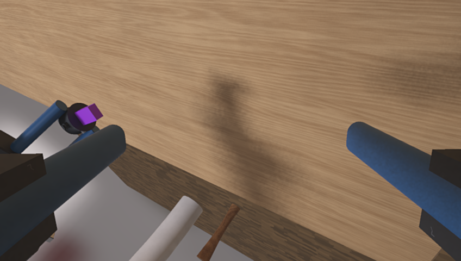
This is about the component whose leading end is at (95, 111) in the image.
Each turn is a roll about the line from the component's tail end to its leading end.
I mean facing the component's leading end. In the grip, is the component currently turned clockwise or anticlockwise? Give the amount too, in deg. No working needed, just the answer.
Clockwise, 20°
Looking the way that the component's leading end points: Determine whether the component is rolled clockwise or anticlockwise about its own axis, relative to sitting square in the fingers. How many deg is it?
Anticlockwise, 20°
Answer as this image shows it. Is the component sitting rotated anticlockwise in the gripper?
No
